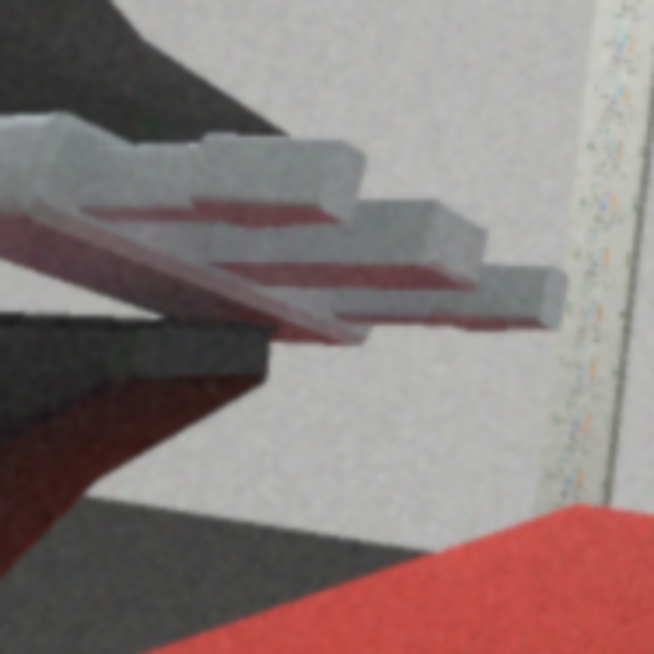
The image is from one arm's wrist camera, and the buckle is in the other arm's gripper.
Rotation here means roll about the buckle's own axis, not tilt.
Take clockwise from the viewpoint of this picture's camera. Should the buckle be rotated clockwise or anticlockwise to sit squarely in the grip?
Anticlockwise

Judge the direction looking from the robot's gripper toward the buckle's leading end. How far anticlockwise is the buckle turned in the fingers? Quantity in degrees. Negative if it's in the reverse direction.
+14

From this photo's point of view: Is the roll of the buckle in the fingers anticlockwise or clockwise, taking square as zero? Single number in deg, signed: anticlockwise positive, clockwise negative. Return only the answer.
-14

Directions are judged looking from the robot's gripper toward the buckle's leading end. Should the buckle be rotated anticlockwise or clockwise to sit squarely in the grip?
Clockwise

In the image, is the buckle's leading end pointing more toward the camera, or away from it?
Toward
